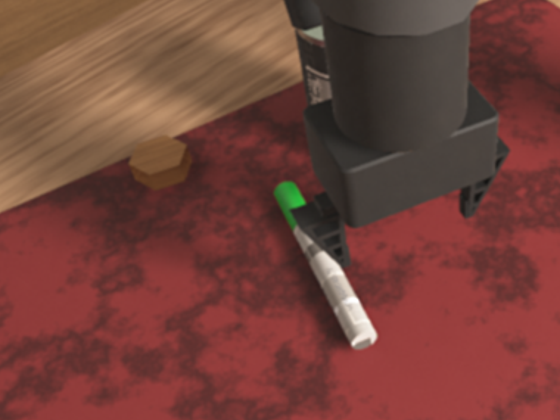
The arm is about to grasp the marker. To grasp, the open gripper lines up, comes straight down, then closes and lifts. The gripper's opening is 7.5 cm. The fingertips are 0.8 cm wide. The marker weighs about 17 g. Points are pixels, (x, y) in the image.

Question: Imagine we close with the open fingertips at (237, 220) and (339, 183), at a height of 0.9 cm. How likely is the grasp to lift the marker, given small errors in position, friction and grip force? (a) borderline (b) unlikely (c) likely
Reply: a
